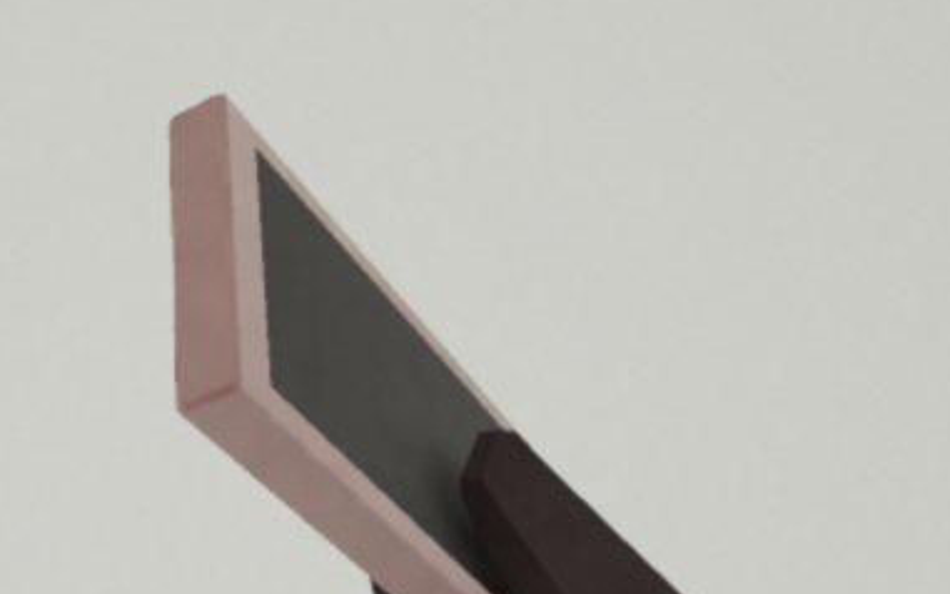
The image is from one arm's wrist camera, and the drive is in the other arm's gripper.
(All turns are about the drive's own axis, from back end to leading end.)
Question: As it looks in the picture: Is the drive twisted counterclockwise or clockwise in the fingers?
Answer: Counterclockwise
